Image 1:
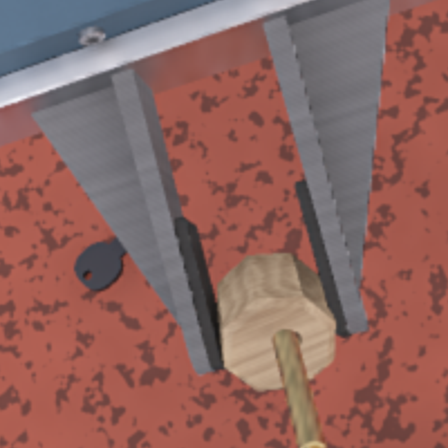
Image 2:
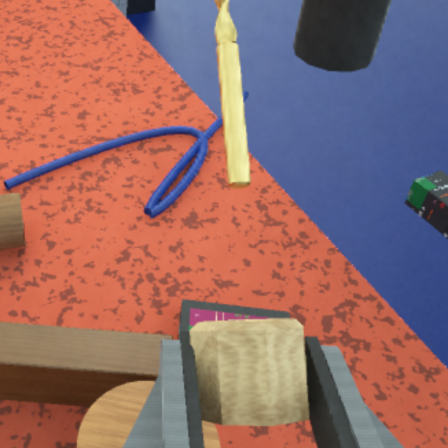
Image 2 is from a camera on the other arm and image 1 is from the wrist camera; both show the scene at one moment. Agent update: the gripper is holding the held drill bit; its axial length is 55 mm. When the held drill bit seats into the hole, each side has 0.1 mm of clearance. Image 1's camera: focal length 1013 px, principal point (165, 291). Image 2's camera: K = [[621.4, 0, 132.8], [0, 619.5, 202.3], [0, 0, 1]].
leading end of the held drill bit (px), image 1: (284, 337)
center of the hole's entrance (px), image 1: (291, 340)
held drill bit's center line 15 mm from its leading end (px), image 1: (301, 404)
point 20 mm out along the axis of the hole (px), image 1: (308, 412)
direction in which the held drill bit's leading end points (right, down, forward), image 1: [-0.06, -0.56, 0.82]
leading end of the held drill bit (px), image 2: (239, 186)
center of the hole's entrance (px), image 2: (234, 321)
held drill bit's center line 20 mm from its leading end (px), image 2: (229, 71)
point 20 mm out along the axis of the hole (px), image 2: (227, 212)
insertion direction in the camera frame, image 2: [0.04, 0.99, -0.17]
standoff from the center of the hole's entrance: 21.8 mm
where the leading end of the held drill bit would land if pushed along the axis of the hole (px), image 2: (249, 323)
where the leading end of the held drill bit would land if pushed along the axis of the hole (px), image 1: (267, 264)
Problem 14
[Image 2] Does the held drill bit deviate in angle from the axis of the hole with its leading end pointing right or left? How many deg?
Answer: 1° right
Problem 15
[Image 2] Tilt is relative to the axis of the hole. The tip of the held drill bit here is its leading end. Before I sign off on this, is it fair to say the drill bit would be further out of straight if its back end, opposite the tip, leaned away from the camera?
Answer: Yes
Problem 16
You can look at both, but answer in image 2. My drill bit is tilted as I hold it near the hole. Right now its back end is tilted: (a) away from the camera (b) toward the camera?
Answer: a
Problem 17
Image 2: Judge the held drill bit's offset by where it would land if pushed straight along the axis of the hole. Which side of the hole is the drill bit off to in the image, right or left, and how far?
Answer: Right, 2.3 mm
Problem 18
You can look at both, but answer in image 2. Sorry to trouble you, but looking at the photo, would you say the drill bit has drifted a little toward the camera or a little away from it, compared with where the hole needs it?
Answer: toward
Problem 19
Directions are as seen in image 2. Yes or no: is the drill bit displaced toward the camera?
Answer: Yes
